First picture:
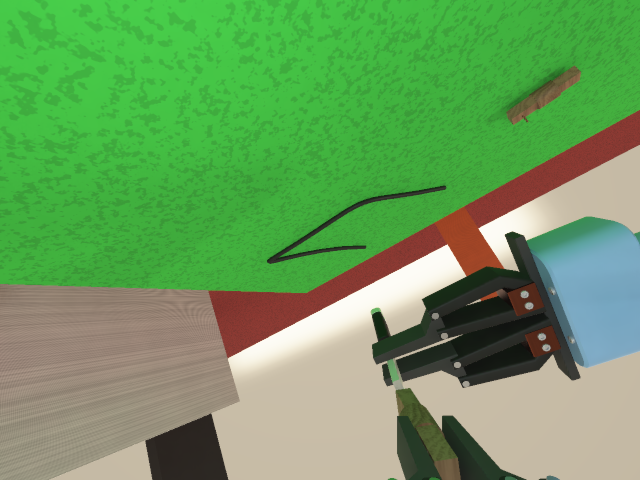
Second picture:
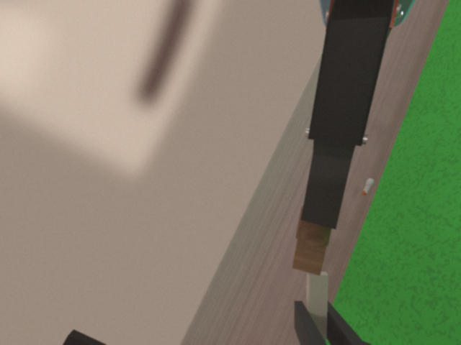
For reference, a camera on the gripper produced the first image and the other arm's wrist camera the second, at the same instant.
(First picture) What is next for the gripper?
Tilt the grasped attachment's tail end 7.3 deg to the left and 7.7 deg further from the camera, pivoting on its leading end. Twist it 17.7 deg anticlockwise, as seen from its tail end. Move the grasped attachment 7.3 mm nearer to the camera. Then slide it straight on.

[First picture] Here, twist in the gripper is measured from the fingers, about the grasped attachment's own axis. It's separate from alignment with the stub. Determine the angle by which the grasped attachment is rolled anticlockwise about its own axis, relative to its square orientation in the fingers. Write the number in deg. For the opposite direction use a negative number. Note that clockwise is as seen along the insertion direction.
+7.8
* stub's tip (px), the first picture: x=399, y=389
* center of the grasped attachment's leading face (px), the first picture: x=404, y=402
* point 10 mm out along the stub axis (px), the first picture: x=403, y=399
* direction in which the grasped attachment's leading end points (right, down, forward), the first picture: [-0.02, 0.00, 1.00]
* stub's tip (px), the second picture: x=317, y=273
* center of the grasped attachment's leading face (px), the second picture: x=305, y=268
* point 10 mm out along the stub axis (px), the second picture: x=317, y=258
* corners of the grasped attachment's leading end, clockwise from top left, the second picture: x=292, y=260, x=319, y=267, x=320, y=276, x=292, y=268
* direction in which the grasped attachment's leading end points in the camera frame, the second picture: [-0.11, 0.97, 0.21]
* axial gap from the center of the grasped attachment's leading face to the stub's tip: 3.2 mm
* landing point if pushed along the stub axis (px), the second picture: x=305, y=272
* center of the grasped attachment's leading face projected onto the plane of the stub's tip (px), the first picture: x=403, y=399
